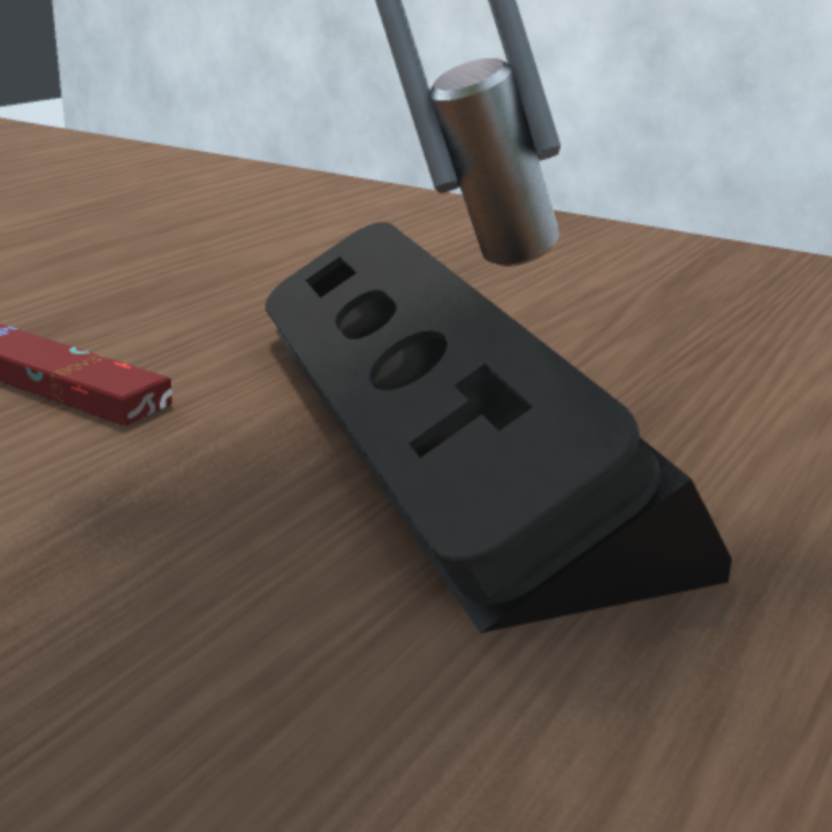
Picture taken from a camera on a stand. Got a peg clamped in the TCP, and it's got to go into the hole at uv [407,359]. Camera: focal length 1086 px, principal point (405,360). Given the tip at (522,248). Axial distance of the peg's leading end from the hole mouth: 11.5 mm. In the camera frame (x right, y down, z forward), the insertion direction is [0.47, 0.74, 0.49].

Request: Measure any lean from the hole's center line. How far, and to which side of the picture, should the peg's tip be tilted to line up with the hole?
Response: 10° to the right

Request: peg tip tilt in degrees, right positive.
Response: -10
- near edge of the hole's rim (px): (416,380)
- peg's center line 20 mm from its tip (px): (495,161)
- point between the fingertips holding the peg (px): (498,171)
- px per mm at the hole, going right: 4.6
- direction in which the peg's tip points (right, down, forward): [0.32, 0.80, 0.51]
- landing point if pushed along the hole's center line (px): (544,291)
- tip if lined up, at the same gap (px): (382,319)
